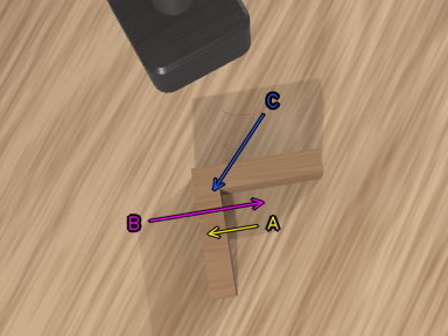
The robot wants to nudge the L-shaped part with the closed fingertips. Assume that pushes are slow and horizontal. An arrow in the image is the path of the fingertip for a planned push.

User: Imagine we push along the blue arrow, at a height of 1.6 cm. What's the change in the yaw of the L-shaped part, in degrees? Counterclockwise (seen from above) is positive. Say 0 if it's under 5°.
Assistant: 12
